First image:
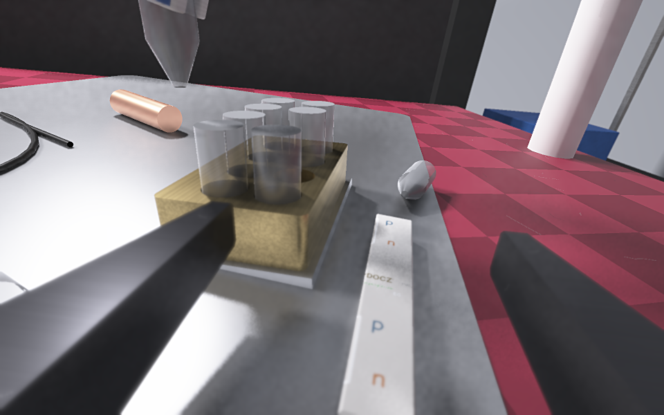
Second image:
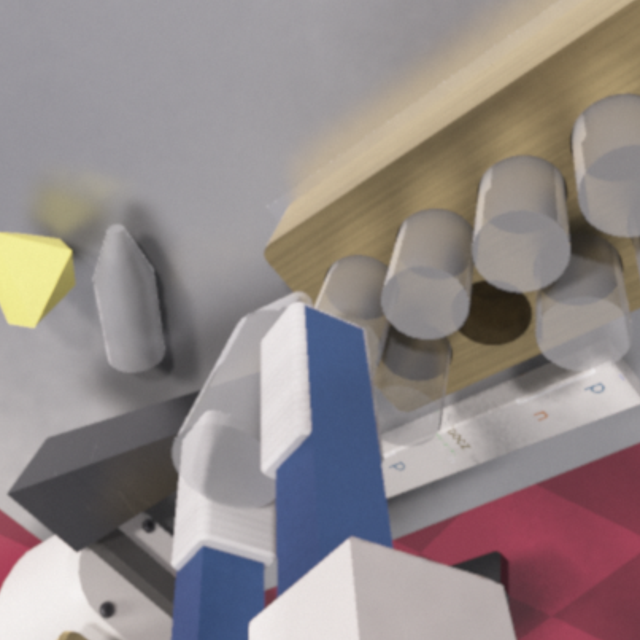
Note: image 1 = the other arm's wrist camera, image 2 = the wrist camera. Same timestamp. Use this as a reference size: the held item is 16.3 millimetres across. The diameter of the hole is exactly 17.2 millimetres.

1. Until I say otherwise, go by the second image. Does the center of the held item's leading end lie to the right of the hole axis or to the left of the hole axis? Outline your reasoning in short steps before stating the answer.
Tip at (300, 301), hole at (490, 313)
Gap along the axis ≈ 33.5 mm
Pushed straight in, it lands at (337, 217)
Its miss has a component of 171.7 px to the left
Scale that way ≈ 4.68 px/mm
Offset = 171.7 / 4.68 = 36.7 mm
Answer: left
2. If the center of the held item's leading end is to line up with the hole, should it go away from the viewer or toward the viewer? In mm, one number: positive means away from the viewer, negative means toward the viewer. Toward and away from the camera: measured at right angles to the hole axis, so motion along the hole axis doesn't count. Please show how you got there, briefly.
The second image: tip at (300, 301), hole at (490, 313)
The first image: tip at (180, 87), hole at (294, 175)
Let g be the gap along the axis, d the offset away from the second image's camera, and s the offset to the right in the second image
s ≈ -36.7 mm
In the second image it looks 0.4 mm out along the axis: 0.55 g + 0.82 d + 0.15 s = 0.4
In the first image it looks 30.5 mm out along the axis: 0.94 g - 0.31 d + 0.15 s = 30.5
Solving: g = 33.3 mm, d = -15.1 mm
Answer: 15.1
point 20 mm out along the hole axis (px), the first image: (294, 126)
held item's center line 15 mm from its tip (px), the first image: (173, 39)
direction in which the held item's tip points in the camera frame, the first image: [-0.05, 0.89, 0.46]
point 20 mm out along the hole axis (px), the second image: (487, 369)
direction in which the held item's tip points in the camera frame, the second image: [0.29, -0.54, 0.79]
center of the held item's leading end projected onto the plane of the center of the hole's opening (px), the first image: (193, 177)
